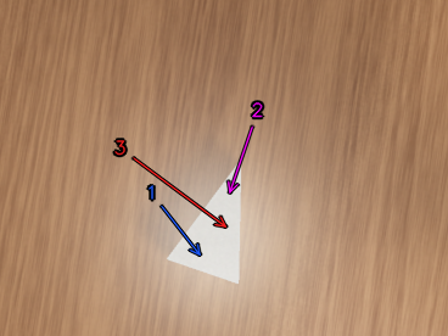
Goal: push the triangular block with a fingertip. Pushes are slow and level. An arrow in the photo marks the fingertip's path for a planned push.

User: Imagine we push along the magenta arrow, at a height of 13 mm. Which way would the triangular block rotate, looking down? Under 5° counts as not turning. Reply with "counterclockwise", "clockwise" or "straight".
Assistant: straight

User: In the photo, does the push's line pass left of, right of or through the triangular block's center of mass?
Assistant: Through it

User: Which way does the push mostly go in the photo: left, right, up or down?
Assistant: down

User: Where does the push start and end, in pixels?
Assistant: From (252, 126) to (229, 192)
